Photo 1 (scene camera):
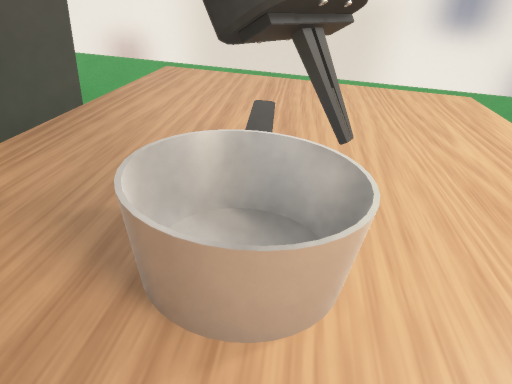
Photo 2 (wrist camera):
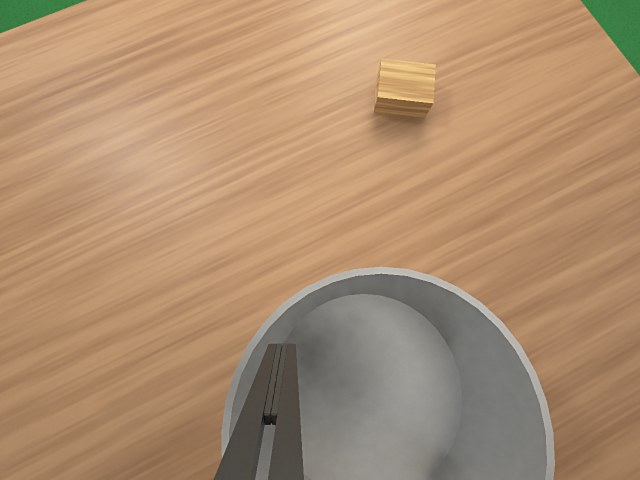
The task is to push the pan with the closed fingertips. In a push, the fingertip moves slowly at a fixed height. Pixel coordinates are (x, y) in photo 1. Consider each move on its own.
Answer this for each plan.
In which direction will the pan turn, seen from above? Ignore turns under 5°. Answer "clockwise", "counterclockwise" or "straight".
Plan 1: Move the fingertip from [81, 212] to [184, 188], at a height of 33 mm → clockwise
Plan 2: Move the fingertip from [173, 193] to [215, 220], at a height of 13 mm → straight
